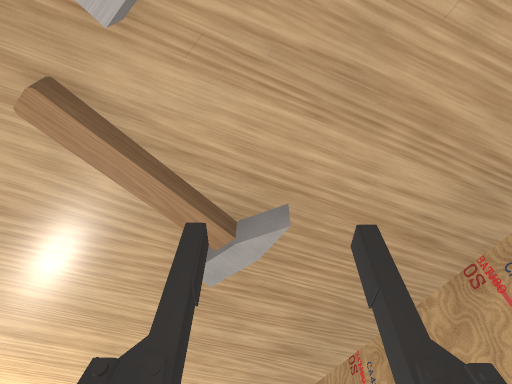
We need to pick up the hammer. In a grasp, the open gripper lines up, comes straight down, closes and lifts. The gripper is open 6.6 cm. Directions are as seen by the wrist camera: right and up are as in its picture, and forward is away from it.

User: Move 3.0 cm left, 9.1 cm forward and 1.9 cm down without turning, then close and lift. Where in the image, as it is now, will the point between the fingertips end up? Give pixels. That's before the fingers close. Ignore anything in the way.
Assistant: (230, 243)

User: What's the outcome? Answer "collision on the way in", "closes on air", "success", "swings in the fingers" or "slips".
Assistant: success

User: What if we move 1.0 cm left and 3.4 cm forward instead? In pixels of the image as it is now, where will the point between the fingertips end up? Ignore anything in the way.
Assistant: (258, 226)

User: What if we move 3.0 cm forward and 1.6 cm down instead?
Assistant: (275, 255)

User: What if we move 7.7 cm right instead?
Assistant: (449, 234)

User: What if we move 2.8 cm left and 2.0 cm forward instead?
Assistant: (223, 229)
